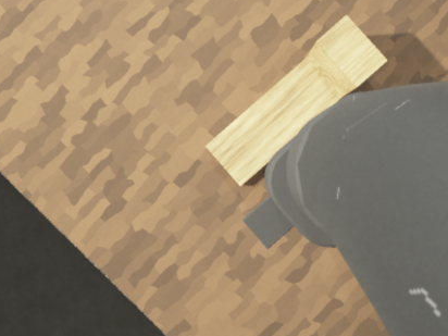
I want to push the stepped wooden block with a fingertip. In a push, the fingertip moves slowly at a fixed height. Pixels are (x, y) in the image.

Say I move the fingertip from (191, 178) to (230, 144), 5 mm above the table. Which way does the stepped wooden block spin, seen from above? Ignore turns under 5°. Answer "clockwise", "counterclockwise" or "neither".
neither
